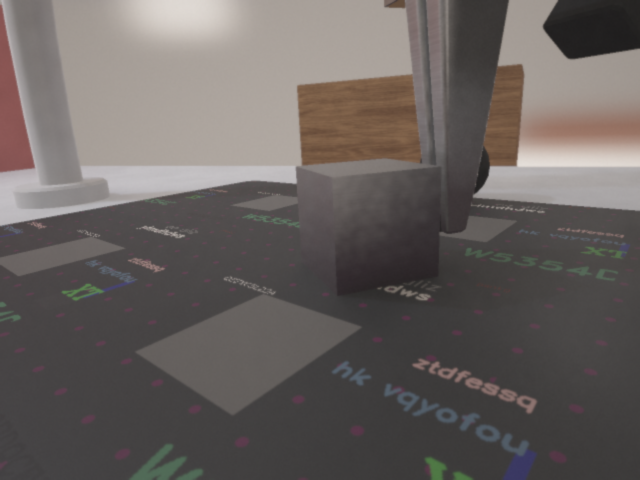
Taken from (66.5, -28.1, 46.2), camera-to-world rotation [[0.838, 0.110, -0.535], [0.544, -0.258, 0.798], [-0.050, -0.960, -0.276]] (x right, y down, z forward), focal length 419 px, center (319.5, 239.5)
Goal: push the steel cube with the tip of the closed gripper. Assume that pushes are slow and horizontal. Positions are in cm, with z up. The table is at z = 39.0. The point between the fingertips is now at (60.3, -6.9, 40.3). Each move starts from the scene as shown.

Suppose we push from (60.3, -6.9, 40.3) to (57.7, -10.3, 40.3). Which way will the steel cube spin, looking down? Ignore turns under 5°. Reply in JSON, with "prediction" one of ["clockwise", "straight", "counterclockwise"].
{"prediction": "straight"}

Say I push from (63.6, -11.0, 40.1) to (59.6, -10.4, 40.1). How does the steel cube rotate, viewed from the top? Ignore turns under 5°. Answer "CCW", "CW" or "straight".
CCW

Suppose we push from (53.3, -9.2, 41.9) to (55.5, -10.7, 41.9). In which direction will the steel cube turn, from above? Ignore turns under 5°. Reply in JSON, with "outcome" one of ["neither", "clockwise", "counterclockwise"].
{"outcome": "counterclockwise"}
